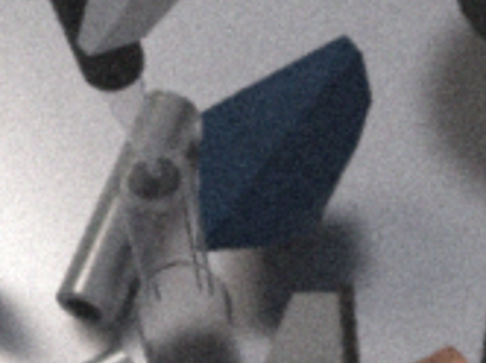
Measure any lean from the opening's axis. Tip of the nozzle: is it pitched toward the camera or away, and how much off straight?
Away, 8°
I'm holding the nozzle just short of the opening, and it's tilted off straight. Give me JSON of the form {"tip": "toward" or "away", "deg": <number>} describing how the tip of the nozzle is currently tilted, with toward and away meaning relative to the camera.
{"tip": "away", "deg": 8}
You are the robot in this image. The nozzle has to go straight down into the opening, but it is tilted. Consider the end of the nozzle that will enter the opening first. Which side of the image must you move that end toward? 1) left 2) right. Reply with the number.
1
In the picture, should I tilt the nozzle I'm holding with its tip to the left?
Yes
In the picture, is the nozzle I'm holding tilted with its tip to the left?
No
